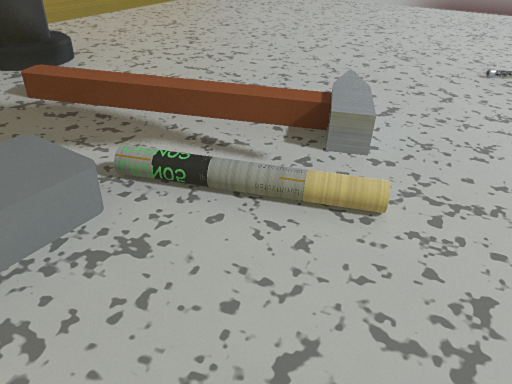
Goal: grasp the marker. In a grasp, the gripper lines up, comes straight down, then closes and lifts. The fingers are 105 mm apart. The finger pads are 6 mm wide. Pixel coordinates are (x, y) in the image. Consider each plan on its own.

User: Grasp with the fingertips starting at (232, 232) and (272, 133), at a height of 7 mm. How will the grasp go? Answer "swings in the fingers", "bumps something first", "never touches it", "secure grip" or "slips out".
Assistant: secure grip

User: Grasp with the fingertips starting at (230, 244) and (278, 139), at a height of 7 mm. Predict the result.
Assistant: It's held firmly, and lifts cleanly.

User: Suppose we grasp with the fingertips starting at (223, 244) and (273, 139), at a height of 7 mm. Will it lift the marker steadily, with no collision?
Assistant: Yes.
